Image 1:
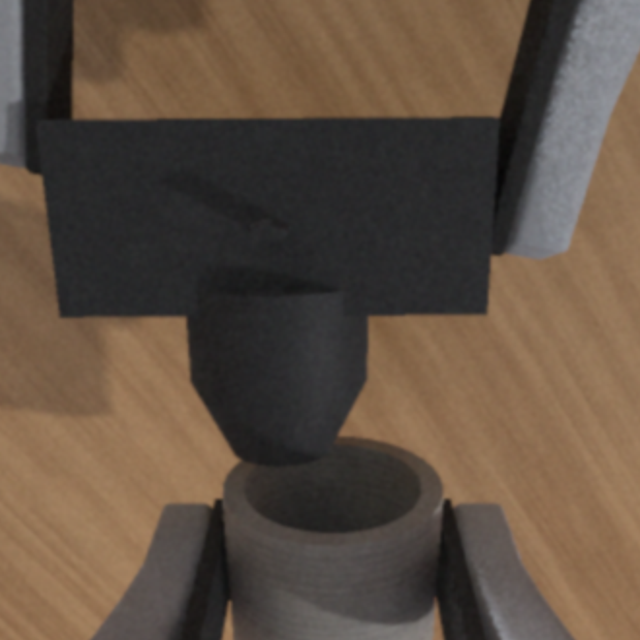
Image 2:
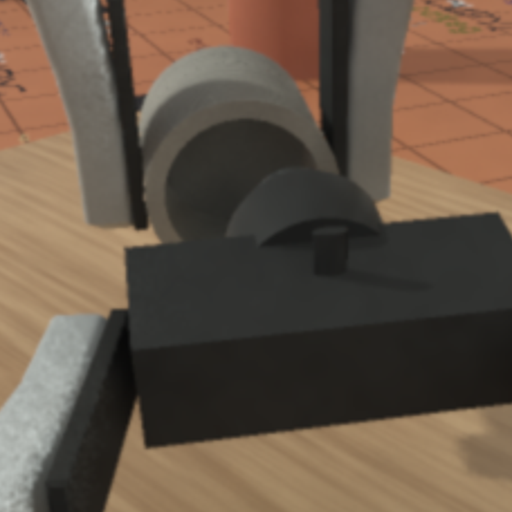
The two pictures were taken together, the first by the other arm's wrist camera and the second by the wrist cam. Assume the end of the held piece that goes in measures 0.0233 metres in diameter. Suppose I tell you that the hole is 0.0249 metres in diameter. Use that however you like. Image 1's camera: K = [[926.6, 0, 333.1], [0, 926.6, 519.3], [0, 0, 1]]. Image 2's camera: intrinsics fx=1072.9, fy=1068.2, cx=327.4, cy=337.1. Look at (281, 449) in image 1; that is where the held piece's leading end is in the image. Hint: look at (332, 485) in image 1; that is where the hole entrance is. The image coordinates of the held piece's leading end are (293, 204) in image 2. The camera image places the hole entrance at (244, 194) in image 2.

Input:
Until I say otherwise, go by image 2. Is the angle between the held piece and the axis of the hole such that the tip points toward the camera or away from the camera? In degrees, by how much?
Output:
toward, 8 deg

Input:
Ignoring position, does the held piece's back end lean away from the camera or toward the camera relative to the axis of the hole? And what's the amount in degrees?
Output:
away, 8 deg
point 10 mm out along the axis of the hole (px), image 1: (332, 420)
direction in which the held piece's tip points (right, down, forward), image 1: [0.01, 0.92, 0.40]
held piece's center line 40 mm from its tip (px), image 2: (344, 369)
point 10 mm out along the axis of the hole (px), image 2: (251, 220)
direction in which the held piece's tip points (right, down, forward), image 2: [-0.18, -0.62, 0.77]
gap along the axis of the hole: 5.6 mm
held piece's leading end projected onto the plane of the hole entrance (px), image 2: (288, 190)
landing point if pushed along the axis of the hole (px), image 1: (282, 485)
